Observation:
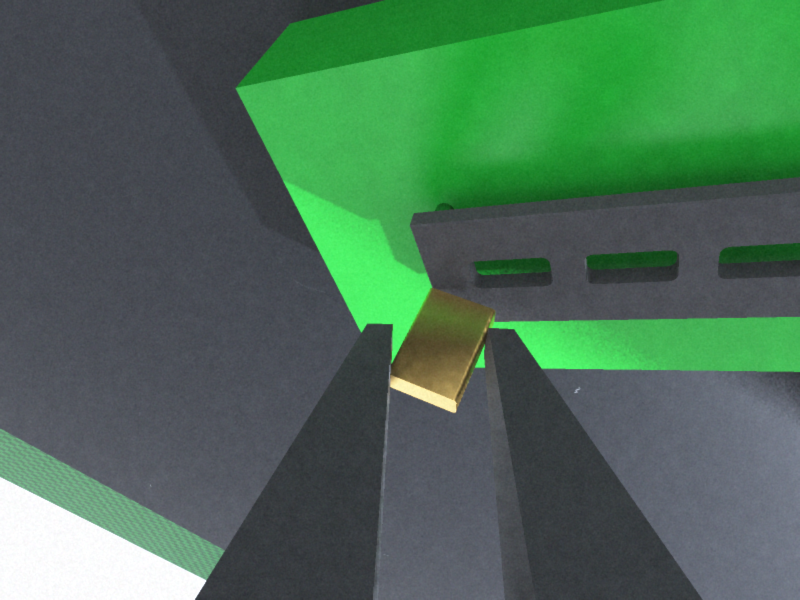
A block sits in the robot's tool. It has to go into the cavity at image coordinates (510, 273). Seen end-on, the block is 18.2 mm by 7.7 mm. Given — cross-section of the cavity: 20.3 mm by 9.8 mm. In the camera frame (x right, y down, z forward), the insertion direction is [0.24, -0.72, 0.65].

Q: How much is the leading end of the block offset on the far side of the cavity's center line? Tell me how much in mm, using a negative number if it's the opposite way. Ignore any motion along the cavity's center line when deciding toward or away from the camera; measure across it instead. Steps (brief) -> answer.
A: Leading end at [462, 305], cavity at [510, 273]
Gap along the axis ≈ 4.8 mm
Pushed straight in, it lands at [464, 292]
Its miss has a component of 26.9 px to the far side
Scale that way ≈ 2.66 px/mm
Offset = 26.9 / 2.66 = 10.1 mm
Answer: 10.1

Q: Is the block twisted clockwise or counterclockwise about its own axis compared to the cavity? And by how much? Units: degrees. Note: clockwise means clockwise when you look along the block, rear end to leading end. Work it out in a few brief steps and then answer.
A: Across its leading end, its midline runs from [430, 294] to [494, 317]
Matched to the cavity, that would run from [431, 300] to [494, 311]
So it's rolled about 17° clockwise
Answer: clockwise, 17 degrees

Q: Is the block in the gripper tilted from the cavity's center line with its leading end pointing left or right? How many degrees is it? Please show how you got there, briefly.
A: Leading end at [462, 305]
20 mm back along its center line: [432, 369]
If it were straight, that would be at [448, 366]
The difference has a component of 16.2 px left
At about 4.12 px/mm, that's 16.2 / 4.12 = 3.9 mm
Its rear end leans asin(3.9 / 20) = 11° that way, so its leading end points right
Answer: right, 11 degrees

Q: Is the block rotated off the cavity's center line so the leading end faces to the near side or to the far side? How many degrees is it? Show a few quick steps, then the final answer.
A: If it were straight, the block would be seen about 49° from end-on
It's seen about 60° from end-on
Its rear end leans 60 - 49 = 11° to the far side, so its leading end points to the near side
Answer: near side, 11 degrees

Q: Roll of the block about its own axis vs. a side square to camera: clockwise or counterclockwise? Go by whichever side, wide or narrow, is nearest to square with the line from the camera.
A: counterclockwise

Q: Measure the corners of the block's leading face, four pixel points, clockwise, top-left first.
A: [430, 286], [496, 309], [493, 324], [430, 302]

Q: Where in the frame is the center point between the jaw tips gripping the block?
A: [439, 337]

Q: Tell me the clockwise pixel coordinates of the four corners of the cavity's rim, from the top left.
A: [467, 261], [549, 257], [553, 285], [474, 288]

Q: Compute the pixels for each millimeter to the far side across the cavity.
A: 2.8

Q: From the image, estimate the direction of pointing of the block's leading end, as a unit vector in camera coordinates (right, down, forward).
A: [0.42, -0.78, 0.47]

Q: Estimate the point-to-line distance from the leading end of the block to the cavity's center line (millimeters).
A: 14.6 mm
